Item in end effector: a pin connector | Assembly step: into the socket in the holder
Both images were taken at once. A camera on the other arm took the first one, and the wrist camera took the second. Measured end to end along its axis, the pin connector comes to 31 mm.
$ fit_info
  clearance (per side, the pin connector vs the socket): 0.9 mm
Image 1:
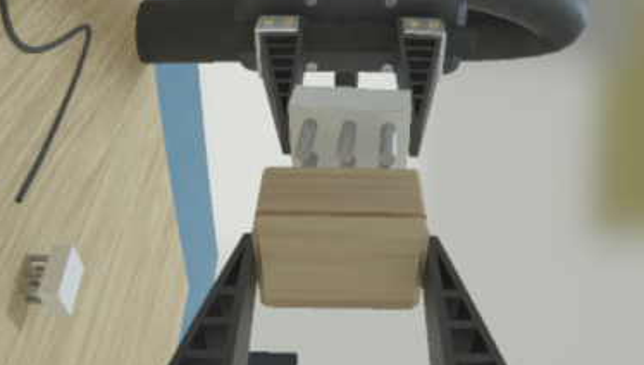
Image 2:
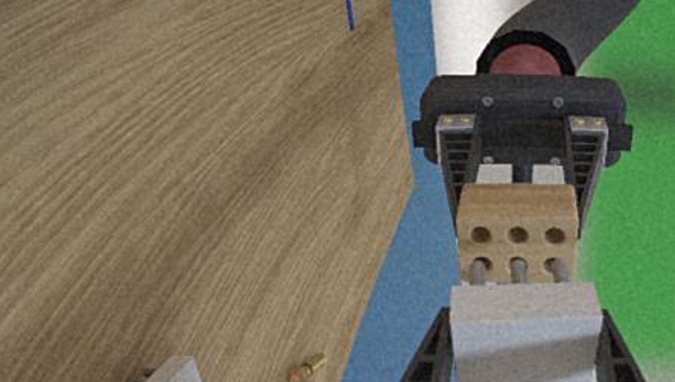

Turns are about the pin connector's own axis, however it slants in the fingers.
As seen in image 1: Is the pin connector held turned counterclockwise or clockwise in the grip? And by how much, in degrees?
counterclockwise, 1°
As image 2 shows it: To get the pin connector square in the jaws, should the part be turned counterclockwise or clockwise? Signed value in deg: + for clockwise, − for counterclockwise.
-1
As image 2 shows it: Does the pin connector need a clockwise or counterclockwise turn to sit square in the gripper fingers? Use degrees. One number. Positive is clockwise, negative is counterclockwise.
-1
